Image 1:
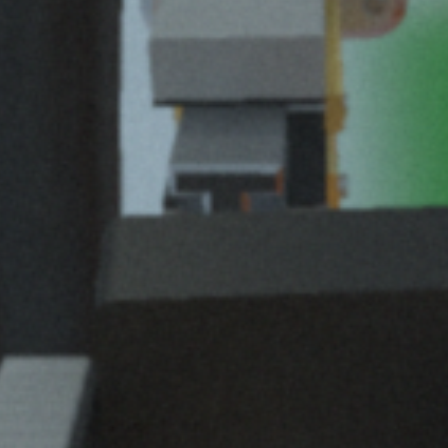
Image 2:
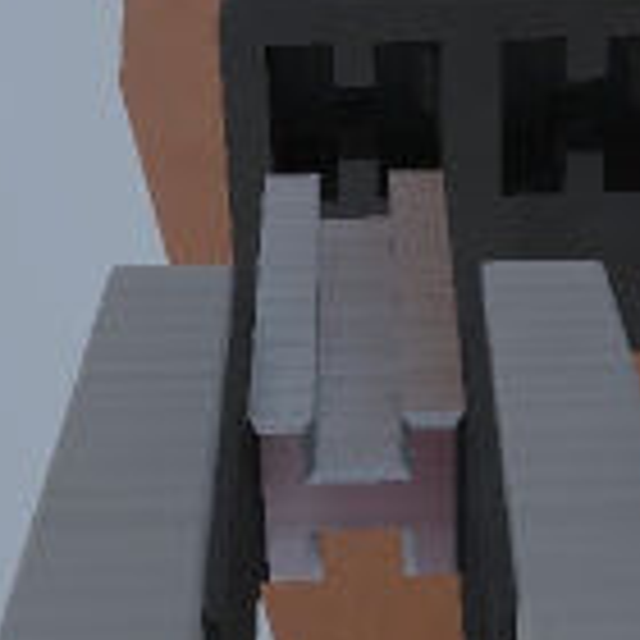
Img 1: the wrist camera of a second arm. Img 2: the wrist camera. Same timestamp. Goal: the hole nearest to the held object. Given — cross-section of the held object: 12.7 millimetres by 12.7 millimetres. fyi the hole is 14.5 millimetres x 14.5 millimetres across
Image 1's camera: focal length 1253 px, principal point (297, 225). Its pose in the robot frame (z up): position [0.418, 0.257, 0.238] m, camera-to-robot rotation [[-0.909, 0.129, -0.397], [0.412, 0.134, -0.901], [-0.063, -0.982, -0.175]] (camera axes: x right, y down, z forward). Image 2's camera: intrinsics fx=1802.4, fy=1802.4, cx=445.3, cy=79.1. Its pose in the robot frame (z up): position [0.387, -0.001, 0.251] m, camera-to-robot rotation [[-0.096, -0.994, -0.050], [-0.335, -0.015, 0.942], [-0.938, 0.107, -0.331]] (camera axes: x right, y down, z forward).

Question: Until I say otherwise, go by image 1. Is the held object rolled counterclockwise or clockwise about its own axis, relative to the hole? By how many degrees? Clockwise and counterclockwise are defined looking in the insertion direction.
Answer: 0°

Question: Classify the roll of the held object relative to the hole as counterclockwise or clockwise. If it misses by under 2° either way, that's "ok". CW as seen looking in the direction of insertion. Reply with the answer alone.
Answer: ok

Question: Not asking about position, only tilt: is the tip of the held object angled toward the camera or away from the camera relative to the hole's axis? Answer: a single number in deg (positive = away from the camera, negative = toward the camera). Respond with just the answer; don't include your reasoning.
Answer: 0

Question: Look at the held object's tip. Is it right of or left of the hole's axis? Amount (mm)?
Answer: right, 0.6 mm

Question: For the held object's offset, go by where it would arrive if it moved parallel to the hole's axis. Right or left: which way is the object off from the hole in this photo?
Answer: It's off to the right.

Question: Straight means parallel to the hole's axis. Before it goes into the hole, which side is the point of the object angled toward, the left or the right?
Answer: It's angled toward the left.

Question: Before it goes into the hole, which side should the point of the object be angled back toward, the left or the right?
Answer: It should be angled back toward the right.
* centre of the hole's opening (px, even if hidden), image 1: (224, 310)
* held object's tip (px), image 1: (226, 217)
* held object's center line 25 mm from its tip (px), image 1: (238, 131)
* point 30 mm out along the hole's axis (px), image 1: (219, 180)
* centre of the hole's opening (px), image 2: (355, 123)
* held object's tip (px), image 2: (356, 242)
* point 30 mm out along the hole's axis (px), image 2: (357, 303)
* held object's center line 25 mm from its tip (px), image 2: (359, 463)
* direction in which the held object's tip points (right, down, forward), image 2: [-0.05, -0.46, 0.88]
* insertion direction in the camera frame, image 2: [-0.05, -0.39, 0.92]
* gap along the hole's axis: 20.1 mm
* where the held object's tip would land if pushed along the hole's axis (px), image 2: (355, 129)
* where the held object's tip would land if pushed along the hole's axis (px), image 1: (230, 309)
